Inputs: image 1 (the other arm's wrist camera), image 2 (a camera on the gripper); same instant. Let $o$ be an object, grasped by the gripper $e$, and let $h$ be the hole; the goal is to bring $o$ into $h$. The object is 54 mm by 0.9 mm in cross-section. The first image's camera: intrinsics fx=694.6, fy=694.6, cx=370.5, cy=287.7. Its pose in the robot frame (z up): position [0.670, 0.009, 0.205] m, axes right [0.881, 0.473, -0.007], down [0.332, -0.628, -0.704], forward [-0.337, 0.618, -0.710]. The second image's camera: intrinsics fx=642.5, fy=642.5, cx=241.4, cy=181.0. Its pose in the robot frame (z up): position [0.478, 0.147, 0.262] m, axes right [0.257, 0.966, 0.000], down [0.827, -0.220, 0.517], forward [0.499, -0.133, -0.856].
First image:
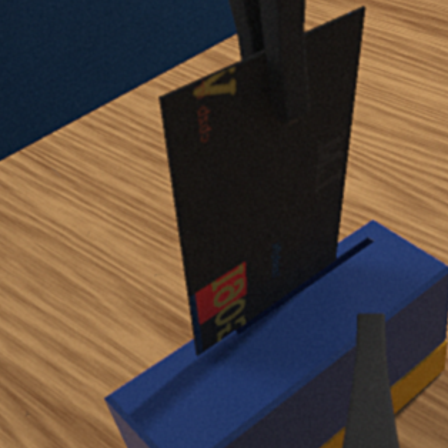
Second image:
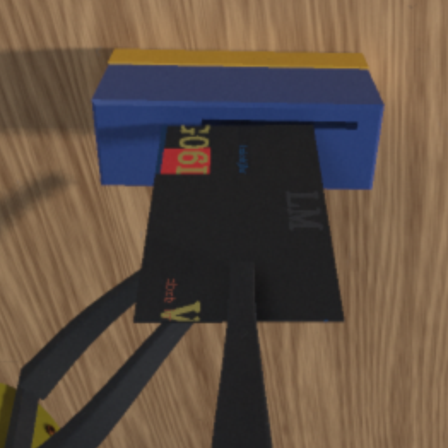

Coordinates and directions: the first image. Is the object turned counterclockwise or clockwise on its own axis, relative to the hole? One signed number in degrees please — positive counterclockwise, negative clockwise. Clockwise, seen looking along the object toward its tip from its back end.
1
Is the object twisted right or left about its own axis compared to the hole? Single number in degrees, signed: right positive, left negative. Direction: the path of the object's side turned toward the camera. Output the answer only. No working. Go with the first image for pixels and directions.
1
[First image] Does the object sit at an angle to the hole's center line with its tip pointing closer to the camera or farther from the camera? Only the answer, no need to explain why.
Farther
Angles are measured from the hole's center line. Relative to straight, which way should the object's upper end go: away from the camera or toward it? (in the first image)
Its upper end should go away from the camera.
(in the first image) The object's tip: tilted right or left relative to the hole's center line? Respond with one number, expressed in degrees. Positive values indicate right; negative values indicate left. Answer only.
-6
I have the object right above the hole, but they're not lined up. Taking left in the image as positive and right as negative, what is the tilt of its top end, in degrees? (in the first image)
-6°
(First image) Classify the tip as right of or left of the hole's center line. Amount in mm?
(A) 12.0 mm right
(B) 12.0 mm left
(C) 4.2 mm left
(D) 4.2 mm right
B
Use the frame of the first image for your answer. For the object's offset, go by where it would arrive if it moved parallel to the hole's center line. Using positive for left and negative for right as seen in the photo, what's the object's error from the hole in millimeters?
+12.0 mm
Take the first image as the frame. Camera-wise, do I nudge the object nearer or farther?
farther
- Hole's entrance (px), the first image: [307, 282]
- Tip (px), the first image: [270, 304]
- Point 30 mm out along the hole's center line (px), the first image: [300, 205]
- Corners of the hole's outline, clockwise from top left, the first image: [232, 328], [367, 236], [374, 241], [239, 334]
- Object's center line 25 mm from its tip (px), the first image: [271, 248]
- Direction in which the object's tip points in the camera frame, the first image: [-0.12, 0.62, 0.77]
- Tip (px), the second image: [237, 126]
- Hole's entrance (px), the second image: [279, 124]
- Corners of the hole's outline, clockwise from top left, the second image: [201, 119], [357, 122], [356, 129], [201, 127]
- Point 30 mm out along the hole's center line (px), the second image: [284, 166]
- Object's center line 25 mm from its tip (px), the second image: [238, 170]
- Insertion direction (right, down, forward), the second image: [0.00, -0.52, 0.86]
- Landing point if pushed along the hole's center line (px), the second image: [237, 124]
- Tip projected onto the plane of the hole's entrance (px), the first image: [271, 307]
